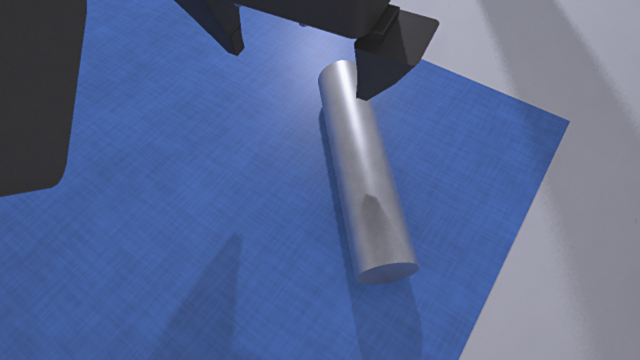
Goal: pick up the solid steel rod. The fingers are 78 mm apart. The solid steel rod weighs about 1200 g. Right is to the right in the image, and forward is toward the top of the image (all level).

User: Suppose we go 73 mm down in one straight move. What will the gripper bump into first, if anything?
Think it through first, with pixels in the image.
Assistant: Path of the gripper's tip: (297, 71) to (304, 146)
Height above the table: 69 mm to -4 mm
After 34 mm, a finger hits the solid steel rod at (358, 127).
Answer: The solid steel rod
